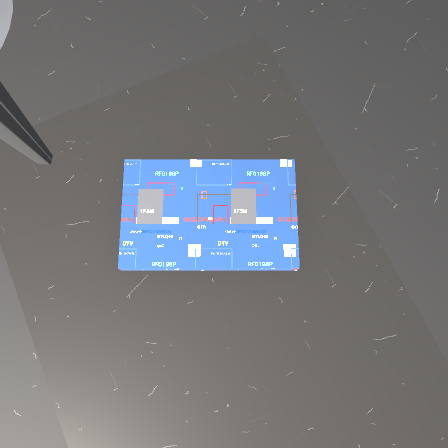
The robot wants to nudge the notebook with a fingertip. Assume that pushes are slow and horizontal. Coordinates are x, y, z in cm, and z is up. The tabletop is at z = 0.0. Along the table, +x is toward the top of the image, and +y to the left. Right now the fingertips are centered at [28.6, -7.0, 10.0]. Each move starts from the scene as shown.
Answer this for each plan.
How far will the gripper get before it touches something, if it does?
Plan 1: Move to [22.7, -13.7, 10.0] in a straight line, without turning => All the way
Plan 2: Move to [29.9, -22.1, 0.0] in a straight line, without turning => About 16.1 cm
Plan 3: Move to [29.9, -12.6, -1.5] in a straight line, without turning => About 9.9 cm
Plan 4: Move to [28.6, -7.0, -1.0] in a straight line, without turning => About 10.2 cm
